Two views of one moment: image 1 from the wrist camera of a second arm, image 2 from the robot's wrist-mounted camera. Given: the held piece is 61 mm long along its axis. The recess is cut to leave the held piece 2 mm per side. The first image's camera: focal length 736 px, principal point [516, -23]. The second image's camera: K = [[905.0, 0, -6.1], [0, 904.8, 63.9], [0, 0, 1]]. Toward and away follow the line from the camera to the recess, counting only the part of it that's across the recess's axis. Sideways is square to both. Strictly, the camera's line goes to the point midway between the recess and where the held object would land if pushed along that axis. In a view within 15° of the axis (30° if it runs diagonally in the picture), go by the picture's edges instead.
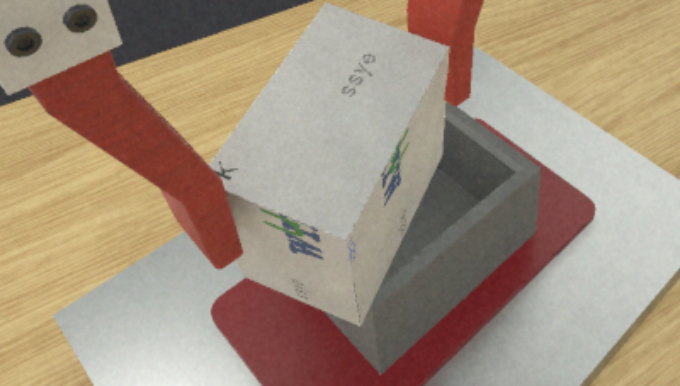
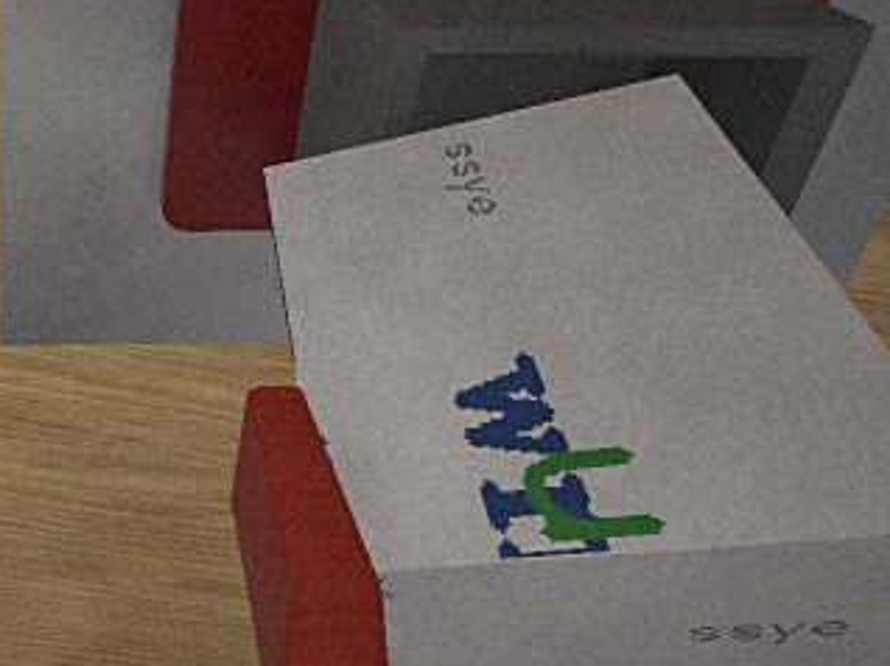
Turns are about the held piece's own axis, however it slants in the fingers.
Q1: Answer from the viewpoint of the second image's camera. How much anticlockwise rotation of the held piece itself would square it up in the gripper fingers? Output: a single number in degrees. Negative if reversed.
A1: -25
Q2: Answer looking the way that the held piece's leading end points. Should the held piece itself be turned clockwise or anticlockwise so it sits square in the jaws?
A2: Clockwise
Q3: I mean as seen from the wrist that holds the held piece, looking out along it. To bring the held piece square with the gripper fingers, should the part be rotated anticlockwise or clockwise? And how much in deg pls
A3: Clockwise, 25°
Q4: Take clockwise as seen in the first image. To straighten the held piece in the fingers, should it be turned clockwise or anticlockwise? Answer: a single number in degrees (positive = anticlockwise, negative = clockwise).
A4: -25
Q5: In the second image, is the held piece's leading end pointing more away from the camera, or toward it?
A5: Away
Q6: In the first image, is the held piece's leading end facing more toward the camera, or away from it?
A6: Away
